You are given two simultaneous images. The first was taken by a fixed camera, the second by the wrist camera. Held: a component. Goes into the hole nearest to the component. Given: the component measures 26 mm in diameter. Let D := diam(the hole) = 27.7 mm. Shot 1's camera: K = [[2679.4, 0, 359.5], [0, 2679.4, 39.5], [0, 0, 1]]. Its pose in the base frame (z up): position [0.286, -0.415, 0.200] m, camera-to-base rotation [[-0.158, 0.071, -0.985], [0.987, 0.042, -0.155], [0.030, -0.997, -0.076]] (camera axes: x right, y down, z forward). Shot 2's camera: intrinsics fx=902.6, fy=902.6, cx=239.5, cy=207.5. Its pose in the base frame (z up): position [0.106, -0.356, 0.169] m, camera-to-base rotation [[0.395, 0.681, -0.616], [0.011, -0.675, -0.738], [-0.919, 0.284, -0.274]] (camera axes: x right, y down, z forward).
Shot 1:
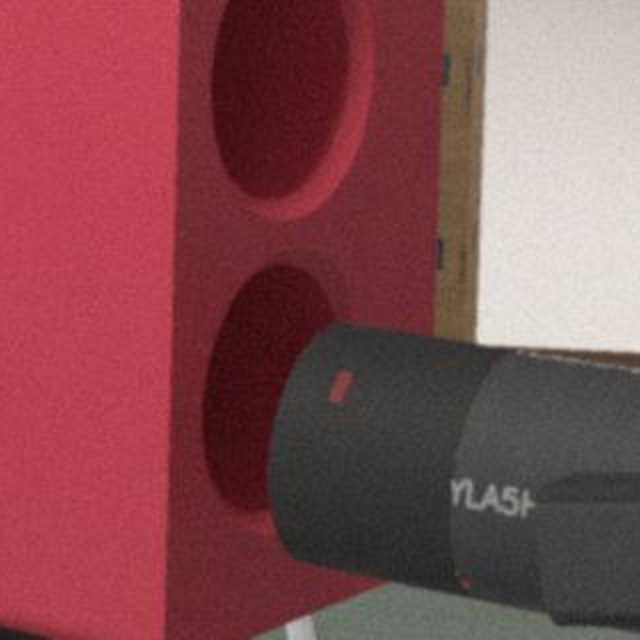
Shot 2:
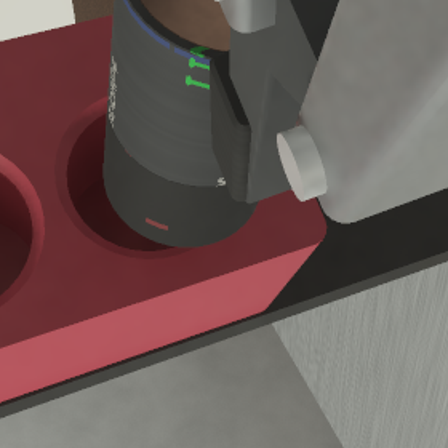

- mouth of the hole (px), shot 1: (286, 390)
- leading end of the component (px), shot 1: (324, 442)
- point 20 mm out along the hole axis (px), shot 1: (441, 416)
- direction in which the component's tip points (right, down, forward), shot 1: [-0.89, -0.10, 0.45]
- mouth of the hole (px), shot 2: (147, 171)
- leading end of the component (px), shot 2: (183, 175)
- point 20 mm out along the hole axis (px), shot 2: (157, 121)
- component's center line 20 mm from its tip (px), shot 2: (198, 109)
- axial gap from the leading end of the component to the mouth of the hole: 8.9 mm
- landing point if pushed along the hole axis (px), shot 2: (177, 195)
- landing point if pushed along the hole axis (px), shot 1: (256, 429)
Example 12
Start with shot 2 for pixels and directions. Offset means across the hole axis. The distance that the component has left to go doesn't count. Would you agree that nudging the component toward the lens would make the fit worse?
Yes
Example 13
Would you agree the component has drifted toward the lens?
Yes
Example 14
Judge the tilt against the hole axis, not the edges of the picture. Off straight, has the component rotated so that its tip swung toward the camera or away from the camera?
Toward the camera
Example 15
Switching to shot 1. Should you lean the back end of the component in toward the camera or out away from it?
toward
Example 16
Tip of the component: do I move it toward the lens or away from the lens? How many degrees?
Away from the lens, 6.2°
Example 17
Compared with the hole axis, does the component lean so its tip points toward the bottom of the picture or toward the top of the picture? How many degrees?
up, 0.5 degrees
